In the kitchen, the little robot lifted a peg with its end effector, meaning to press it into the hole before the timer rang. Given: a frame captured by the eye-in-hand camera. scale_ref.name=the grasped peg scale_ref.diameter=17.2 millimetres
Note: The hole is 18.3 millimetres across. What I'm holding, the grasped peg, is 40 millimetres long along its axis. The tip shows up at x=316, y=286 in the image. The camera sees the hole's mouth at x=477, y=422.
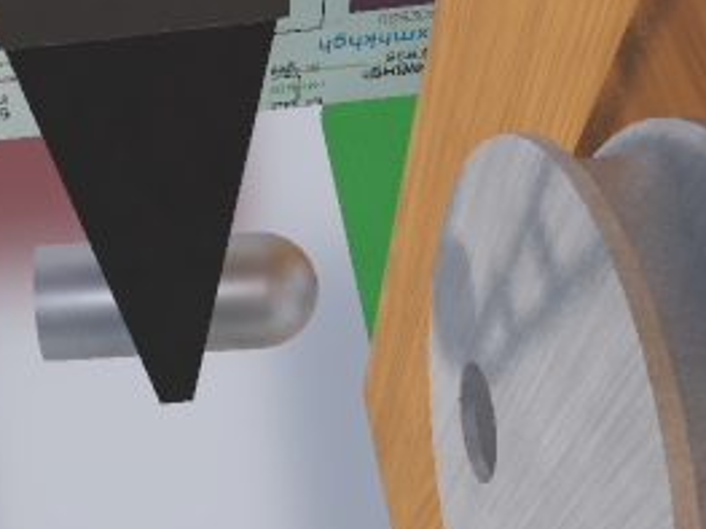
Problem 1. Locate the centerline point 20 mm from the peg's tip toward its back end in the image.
x=180, y=295
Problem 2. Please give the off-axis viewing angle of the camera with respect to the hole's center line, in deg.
75
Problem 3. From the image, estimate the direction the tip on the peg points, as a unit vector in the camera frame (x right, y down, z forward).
[1.00, -0.06, -0.06]
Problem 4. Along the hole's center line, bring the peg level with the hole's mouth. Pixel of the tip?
x=467, y=271
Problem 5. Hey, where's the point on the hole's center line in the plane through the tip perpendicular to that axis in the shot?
x=329, y=436
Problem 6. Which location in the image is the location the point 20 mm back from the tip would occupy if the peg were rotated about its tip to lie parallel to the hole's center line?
x=180, y=300
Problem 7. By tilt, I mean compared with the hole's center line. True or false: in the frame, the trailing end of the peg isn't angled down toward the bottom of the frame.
True
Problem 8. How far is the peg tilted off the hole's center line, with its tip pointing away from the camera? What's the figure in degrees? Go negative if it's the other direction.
-1
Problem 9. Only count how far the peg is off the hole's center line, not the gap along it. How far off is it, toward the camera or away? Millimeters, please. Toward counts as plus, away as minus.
+2.6 mm
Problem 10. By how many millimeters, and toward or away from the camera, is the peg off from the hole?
2.6 mm toward the camera.
